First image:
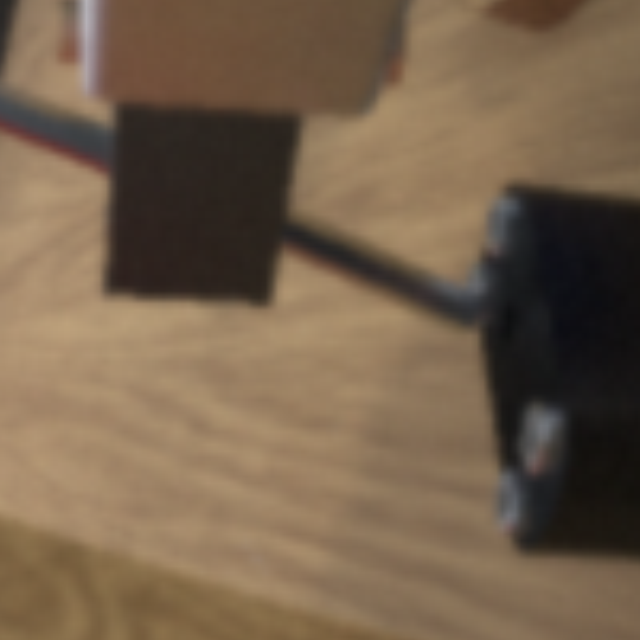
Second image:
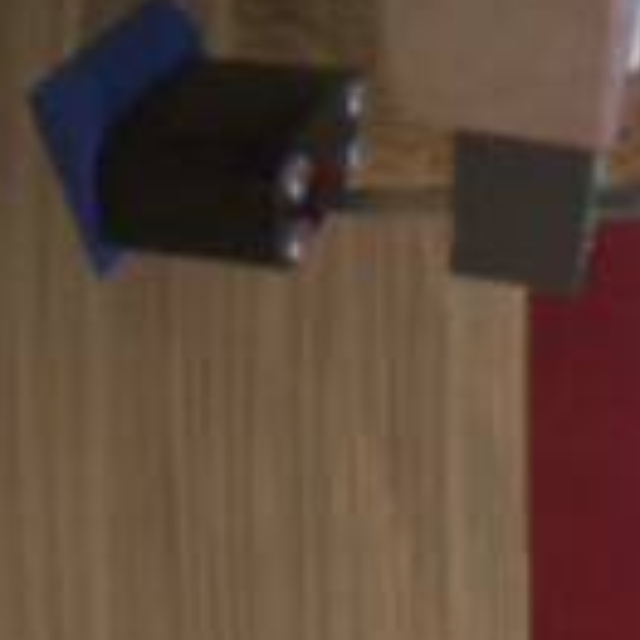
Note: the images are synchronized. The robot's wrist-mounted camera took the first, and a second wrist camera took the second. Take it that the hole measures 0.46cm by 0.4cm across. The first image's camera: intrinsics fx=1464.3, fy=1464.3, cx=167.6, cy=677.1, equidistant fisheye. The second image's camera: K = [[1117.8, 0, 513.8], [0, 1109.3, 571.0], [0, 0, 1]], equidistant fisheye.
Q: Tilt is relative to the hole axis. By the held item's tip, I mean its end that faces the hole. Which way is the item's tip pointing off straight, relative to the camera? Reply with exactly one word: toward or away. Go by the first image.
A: away
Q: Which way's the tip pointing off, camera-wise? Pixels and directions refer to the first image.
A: Away from the camera.
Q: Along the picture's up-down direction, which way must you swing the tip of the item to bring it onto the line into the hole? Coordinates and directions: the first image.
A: Upward
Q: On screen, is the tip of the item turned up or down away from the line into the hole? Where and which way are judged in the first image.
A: down
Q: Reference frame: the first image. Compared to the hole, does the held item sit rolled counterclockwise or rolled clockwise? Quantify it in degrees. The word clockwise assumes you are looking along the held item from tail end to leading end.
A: Hard to tell from this view: probably between 1 deg counterclockwise and 38 deg counterclockwise. A closer look or another angle would help.
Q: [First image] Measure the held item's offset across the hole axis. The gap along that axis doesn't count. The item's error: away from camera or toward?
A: Away from the camera.
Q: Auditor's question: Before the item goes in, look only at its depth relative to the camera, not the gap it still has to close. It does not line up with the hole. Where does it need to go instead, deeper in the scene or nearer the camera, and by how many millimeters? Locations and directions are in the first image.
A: Nearer the camera, 2 mm
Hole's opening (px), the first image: [507, 321]
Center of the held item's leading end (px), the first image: [472, 317]
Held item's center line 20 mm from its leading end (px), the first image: [280, 226]
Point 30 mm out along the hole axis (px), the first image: [181, 298]
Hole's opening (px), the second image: [309, 185]
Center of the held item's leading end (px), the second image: [325, 205]
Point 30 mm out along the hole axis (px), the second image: [538, 218]
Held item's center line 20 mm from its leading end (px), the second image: [464, 201]
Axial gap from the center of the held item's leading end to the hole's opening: 3 mm
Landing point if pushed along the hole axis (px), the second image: [305, 203]
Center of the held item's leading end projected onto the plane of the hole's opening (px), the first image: [501, 319]
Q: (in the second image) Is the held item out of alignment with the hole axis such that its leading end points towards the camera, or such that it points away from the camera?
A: Away
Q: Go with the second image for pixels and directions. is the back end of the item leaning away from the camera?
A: no
